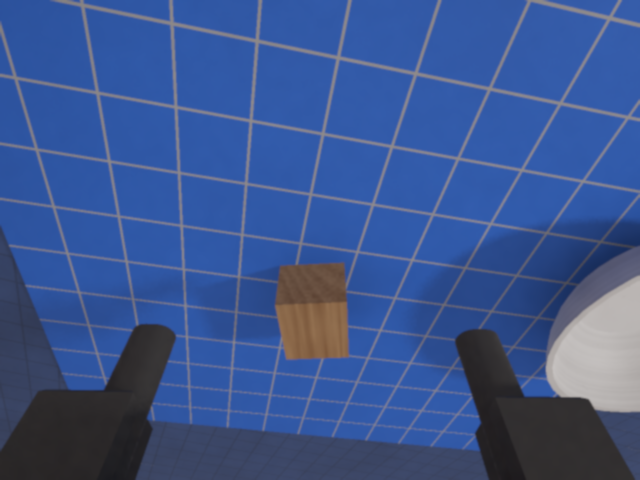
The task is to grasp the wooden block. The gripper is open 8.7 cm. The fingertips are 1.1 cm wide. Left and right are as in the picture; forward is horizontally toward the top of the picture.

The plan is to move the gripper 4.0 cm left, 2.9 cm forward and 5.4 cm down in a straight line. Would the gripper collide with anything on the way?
No.
